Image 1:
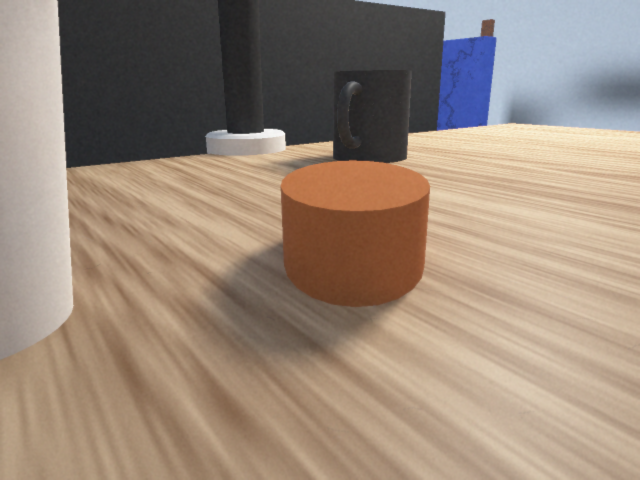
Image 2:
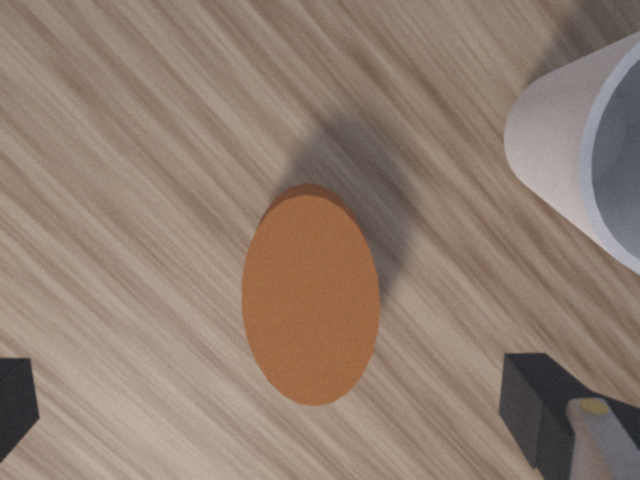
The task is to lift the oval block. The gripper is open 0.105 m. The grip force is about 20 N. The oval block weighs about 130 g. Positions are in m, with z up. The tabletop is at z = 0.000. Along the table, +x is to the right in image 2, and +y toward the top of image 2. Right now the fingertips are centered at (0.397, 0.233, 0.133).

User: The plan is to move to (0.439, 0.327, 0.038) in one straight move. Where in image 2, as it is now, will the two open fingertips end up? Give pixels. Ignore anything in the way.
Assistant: (253, 12) and (544, 12)

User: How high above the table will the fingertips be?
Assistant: 0.038 m

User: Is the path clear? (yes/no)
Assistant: no

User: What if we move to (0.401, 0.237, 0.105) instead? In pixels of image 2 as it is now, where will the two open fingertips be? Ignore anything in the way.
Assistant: (100, 321) and (479, 318)

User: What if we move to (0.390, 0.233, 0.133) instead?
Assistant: (3, 388) and (469, 383)

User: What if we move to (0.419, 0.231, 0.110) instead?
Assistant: (162, 350) and (548, 346)

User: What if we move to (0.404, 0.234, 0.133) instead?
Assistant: (66, 386) and (531, 381)

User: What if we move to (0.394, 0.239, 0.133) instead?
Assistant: (16, 365) and (487, 360)

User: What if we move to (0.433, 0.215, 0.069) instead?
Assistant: (239, 338) and (533, 335)
